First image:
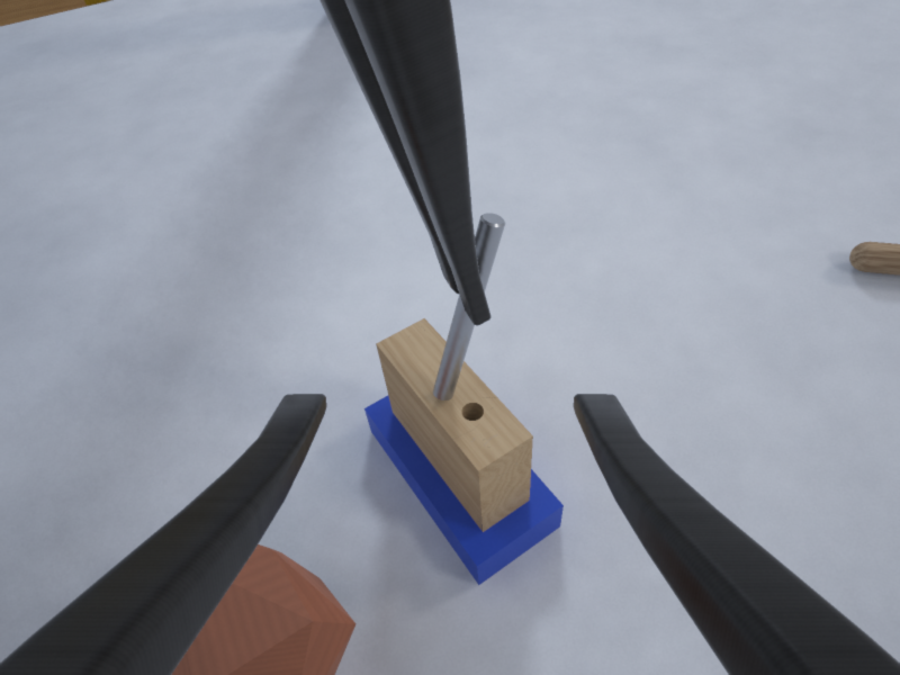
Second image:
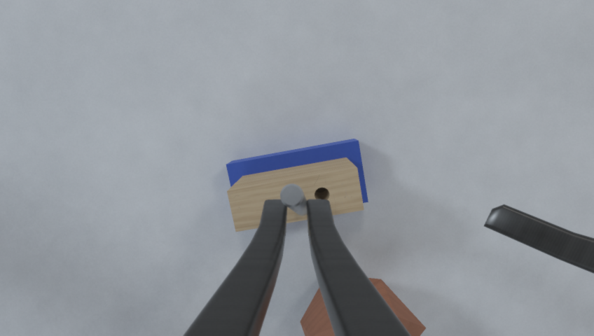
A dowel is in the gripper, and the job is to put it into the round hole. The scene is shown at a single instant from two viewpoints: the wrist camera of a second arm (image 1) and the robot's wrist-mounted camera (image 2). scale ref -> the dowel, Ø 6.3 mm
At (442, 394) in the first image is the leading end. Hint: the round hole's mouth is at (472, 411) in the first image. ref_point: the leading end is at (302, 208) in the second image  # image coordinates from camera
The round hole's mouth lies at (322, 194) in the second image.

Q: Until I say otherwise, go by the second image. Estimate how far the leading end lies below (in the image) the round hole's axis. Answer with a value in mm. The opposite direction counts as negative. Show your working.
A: Leading end at (302, 208), round hole at (322, 194)
Gap along the axis ≈ 1.6 mm
Pushed straight in, it lands at (302, 207)
Its miss has a component of 13.0 px down in the image
Scale that way ≈ 2.21 px/mm
Offset = 13.0 / 2.21 = 5.9 mm
So: 5.9
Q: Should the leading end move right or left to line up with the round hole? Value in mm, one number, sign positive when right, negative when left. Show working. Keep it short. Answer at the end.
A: Leading end at (302, 208), round hole at (322, 194)
Gap along the axis ≈ 1.6 mm
Pushed straight in, it lands at (302, 207)
Its miss has a component of 19.5 px left
Scale that way ≈ 2.27 px/mm
Offset = 19.5 / 2.27 = 8.6 mm
So: 8.6
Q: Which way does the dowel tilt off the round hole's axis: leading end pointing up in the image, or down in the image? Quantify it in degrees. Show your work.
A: Leading end at (302, 208)
50 mm back along its center line: (294, 198)
If it were straight, that would be at (301, 253)
The difference has a component of 52.5 px up in the image
At about 3.28 px/mm, that's 52.5 / 3.28 = 16.0 mm
Its tail end leans asin(16.0 / 50) = 19° that way, so its leading end points down in the image
So: 19° down
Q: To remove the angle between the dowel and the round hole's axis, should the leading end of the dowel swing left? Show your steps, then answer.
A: Leading end at (302, 208)
50 mm back along its center line: (294, 198)
If it were straight, that would be at (301, 253)
The difference has a component of 7.0 px left
At about 3.41 px/mm, that's 7.0 / 3.41 = 2.1 mm
Its tail end leans asin(2.1 / 50) = 2° that way, so its leading end points right
So: Yes
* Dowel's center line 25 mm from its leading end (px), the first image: (461, 330)
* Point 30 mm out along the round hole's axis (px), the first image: (467, 345)
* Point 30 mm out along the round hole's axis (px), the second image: (326, 213)
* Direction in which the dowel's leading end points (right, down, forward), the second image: [0.06, 0.18, 0.98]
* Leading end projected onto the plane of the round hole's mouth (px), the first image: (443, 397)
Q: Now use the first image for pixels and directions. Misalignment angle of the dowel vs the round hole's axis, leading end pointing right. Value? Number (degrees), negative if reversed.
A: -17
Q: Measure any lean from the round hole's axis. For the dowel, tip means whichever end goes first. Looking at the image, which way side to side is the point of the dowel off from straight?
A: Left
